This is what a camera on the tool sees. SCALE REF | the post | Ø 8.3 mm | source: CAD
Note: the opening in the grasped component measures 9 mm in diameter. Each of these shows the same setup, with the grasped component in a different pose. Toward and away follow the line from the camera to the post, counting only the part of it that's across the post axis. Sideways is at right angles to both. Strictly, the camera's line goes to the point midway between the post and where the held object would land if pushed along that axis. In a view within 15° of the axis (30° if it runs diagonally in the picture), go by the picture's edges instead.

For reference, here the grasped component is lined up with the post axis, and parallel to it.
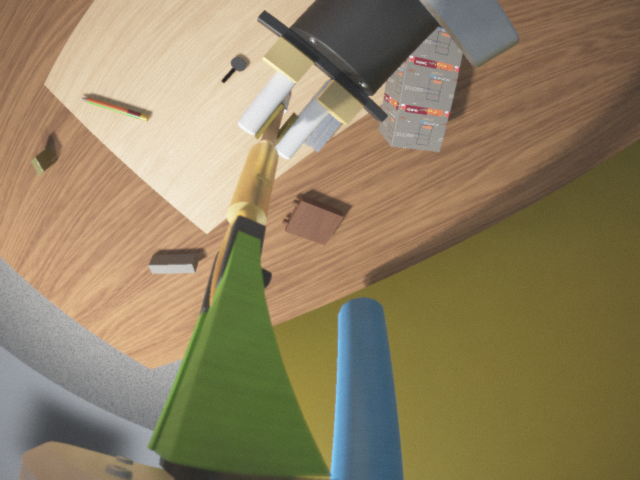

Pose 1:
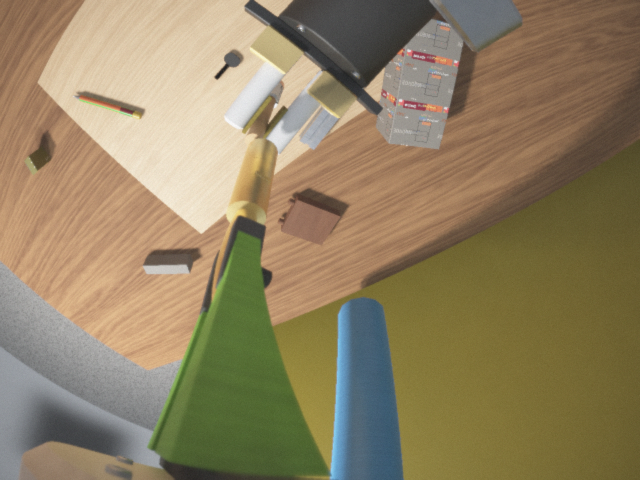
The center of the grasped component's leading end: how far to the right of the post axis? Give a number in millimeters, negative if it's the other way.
+6.1
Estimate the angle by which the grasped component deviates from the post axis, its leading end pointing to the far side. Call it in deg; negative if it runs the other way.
-2
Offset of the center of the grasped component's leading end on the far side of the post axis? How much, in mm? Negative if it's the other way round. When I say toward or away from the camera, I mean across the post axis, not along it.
+2.4
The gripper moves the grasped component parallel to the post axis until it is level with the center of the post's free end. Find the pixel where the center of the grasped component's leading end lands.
(263, 148)
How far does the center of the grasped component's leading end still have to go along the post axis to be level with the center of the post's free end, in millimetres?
2.7 mm

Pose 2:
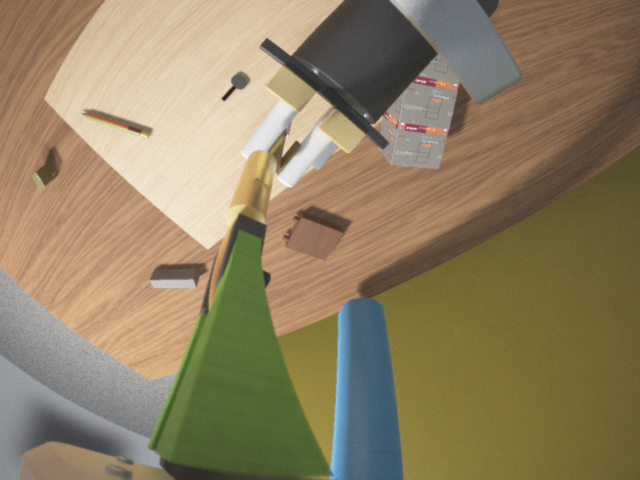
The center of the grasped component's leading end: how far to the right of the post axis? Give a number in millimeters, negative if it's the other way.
-6.1
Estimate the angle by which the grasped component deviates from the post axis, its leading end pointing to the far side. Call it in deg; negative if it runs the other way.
+2
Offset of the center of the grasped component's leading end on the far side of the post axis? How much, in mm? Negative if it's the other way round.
-8.6
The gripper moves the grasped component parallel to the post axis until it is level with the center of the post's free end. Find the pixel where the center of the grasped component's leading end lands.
(262, 160)
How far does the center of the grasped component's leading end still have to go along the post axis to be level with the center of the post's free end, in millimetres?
2.4 mm

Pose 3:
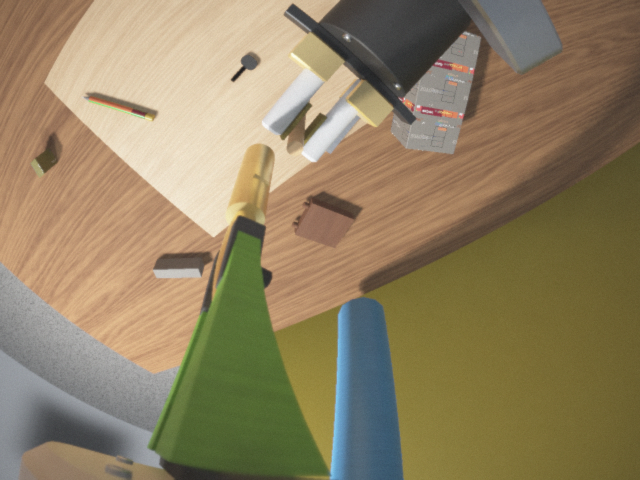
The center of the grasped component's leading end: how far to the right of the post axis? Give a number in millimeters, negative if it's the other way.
-16.0
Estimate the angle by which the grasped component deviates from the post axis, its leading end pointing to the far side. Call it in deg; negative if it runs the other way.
+1
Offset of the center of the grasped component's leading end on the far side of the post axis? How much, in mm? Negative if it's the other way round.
+7.9
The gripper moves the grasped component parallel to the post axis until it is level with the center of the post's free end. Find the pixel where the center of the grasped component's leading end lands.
(260, 155)
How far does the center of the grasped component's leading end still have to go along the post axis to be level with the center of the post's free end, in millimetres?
1.2 mm

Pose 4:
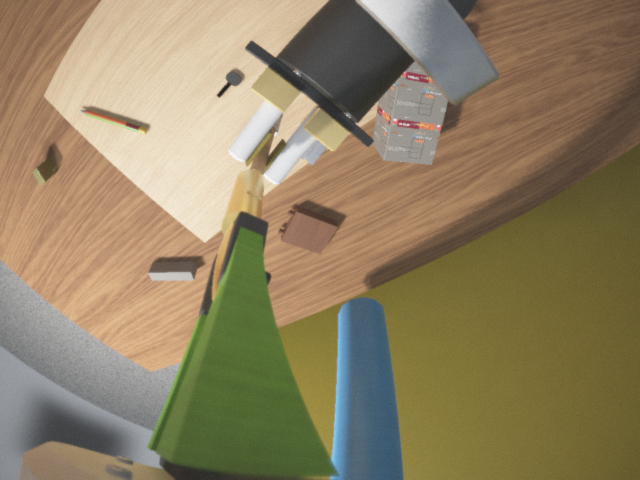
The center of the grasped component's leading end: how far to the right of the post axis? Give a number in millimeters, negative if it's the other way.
-1.6
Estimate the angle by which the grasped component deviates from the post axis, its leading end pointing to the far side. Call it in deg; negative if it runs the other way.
+14
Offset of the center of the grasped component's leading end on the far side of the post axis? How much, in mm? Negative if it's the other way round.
-0.5
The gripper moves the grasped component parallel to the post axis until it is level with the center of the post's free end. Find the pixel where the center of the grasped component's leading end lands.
(252, 173)
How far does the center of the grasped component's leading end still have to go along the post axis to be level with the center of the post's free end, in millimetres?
8.6 mm
